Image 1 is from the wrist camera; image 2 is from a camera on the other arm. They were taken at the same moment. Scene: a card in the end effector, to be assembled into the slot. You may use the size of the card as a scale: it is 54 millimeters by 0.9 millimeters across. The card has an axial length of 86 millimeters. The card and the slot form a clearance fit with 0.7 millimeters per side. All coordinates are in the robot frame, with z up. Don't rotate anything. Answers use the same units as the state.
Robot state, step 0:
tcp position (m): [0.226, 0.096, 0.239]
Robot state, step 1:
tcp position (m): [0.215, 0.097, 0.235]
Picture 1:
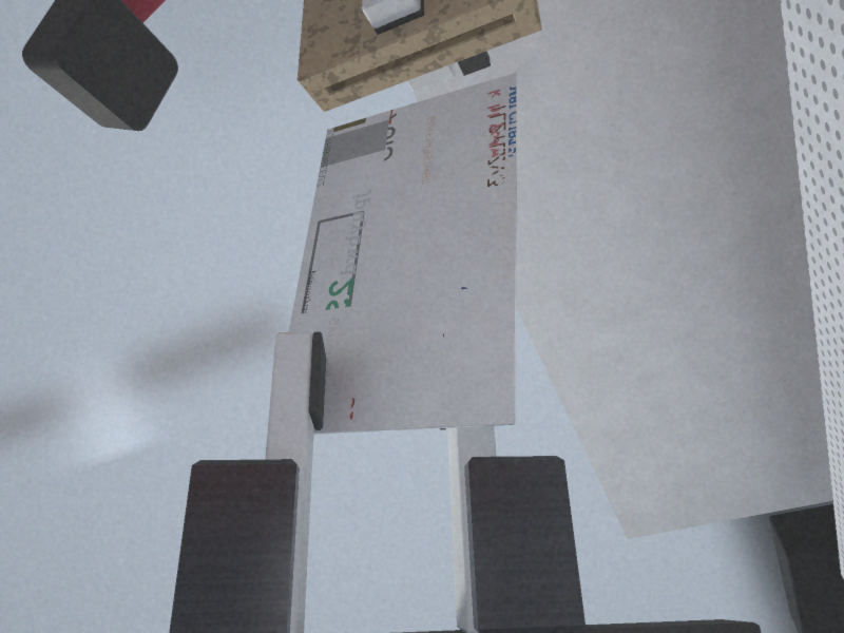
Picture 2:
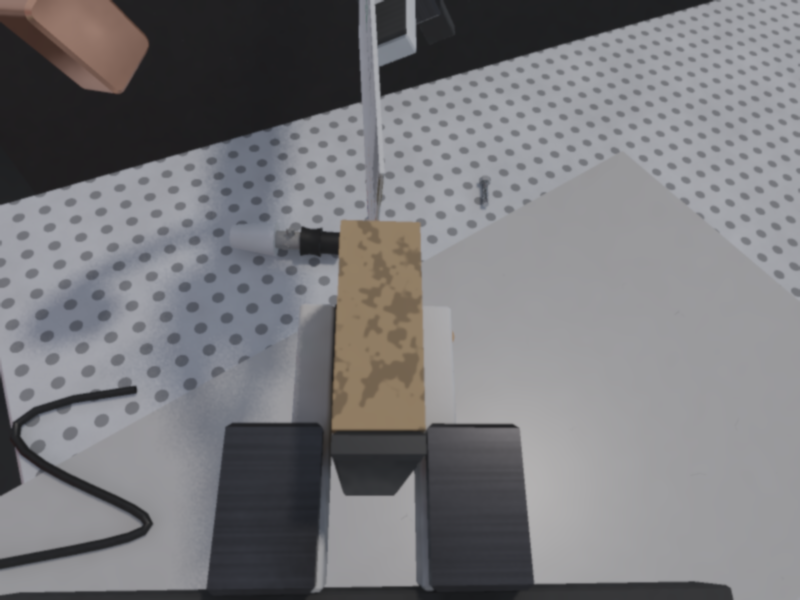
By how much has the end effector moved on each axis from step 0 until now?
[-0.011, 0.001, -0.004]
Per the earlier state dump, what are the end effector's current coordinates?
[0.215, 0.097, 0.235]
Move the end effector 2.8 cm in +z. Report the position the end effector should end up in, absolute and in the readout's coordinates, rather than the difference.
[0.215, 0.097, 0.263]
